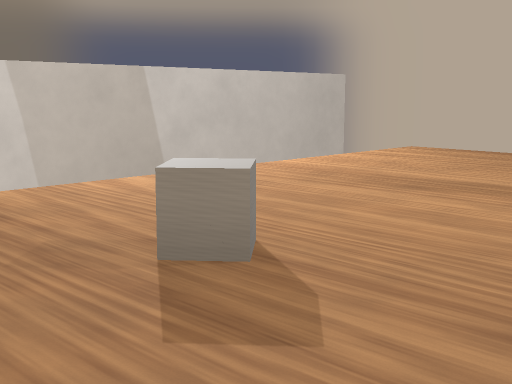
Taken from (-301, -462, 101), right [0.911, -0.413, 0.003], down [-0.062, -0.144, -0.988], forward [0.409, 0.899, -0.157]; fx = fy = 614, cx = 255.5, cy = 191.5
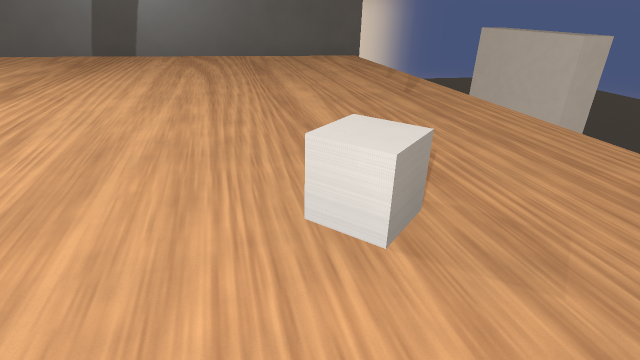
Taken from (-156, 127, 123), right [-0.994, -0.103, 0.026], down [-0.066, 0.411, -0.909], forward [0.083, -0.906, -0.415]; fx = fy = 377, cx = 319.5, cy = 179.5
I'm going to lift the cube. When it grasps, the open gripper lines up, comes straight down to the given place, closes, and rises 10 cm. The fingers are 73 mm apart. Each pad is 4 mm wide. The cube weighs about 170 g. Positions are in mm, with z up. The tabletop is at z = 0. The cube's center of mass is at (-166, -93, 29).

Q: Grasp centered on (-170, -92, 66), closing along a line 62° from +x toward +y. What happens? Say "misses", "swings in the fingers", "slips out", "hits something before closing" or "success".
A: misses
